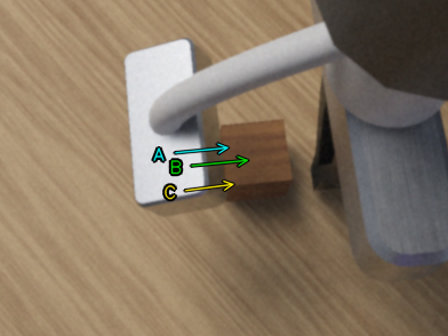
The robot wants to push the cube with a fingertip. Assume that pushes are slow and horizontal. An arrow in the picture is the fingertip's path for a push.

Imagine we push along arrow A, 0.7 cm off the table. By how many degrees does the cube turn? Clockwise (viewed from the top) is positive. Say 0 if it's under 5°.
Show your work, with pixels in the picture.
The push goes from [175, 152] to [227, 147].
In the picture, it goes mostly right.
The center of mass is at [254, 161]. Projected to the push's height, it's at [252, 166].
The push's line passes above the center of mass.
Pushing right, above the center of mass, turns it clockwise.
Answer: 6
